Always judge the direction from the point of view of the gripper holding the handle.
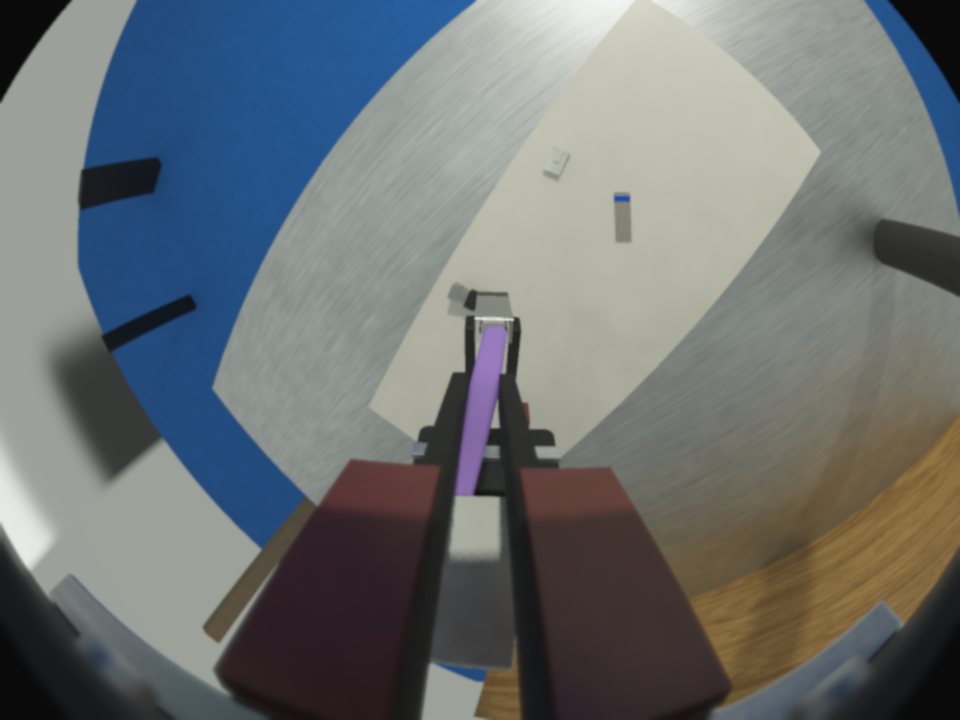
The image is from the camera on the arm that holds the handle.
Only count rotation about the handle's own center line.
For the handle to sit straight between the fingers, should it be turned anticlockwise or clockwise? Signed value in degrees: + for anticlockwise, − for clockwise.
-8.3
